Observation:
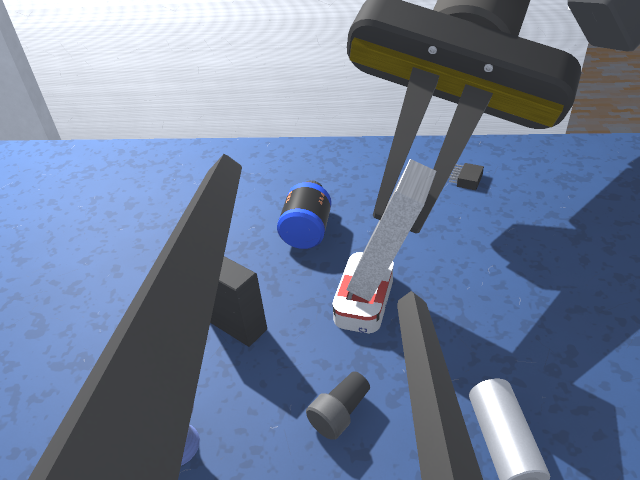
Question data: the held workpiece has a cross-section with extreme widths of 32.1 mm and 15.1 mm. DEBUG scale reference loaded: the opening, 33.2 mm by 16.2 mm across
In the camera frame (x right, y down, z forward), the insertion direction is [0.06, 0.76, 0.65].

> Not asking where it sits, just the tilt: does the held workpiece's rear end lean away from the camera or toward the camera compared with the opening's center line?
Toward
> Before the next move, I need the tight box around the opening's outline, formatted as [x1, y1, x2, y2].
[345, 261, 384, 304]
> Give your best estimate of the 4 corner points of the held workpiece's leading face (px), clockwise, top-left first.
[361, 255], [383, 266], [369, 302], [345, 290]
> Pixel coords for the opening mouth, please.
[365, 281]
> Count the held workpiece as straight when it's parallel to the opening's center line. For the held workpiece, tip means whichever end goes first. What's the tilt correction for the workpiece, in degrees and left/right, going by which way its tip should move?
20° right
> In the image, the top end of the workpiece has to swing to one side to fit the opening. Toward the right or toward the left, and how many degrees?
Toward the left, 20°
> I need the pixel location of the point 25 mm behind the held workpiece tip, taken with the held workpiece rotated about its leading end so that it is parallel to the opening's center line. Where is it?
[365, 246]
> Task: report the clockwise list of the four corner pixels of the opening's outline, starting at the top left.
[359, 261], [384, 265], [372, 304], [345, 299]
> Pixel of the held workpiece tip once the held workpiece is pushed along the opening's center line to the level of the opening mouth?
[365, 282]
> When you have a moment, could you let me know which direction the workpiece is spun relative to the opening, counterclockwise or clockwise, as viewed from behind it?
Clockwise
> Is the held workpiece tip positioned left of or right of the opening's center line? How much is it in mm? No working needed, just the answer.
Left, 0.1 mm
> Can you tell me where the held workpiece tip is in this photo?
[365, 278]
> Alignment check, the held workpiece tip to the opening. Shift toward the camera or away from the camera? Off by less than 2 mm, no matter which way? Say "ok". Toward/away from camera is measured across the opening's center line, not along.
ok
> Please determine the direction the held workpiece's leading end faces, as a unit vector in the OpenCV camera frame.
[-0.28, 0.68, 0.68]
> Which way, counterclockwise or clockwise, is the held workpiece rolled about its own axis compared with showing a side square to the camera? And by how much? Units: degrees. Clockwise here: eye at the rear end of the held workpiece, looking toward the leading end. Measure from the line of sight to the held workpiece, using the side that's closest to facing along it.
Counterclockwise, 3 degrees
